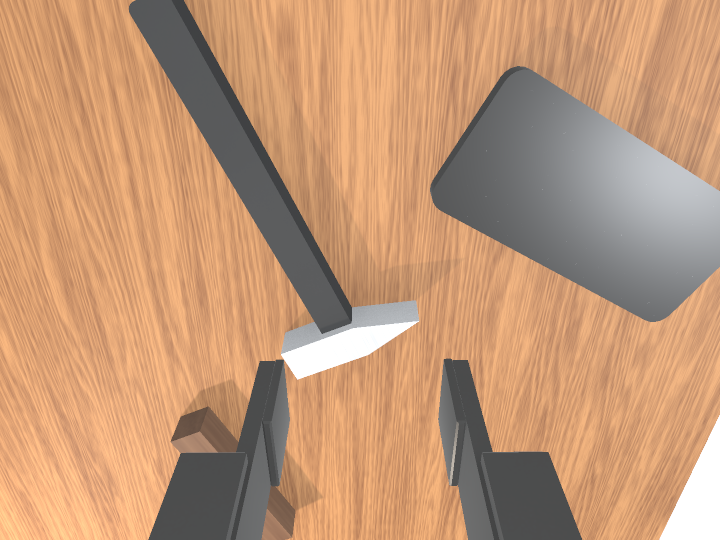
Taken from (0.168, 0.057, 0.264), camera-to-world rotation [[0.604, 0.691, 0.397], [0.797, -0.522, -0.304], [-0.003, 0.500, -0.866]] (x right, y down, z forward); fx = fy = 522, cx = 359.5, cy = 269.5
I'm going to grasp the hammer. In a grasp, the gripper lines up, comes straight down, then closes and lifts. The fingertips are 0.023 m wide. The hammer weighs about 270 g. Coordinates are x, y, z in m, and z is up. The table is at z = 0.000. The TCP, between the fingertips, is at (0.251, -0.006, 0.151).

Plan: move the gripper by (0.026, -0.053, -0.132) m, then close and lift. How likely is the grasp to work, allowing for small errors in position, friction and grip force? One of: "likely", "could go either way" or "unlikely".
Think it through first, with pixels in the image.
Open fingertips: (275, 295) and (354, 295)
Their height above the table: 0.019 m
Way in: clear.
Between the pads: nothing. They close 0.003 m short of it.
Answer: unlikely

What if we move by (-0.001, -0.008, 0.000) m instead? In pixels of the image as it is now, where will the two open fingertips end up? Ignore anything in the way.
(263, 399) and (415, 399)

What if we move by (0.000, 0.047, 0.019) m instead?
(432, 354) and (625, 353)

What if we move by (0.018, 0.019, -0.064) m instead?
(372, 282) and (484, 281)

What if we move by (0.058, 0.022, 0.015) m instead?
(467, 509) and (618, 509)

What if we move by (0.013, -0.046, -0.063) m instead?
(243, 353) and (345, 353)

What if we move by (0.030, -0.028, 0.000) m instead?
(281, 483) and (416, 483)

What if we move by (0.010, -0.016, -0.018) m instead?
(278, 390) and (410, 390)

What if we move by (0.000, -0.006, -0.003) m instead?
(272, 392) and (421, 391)
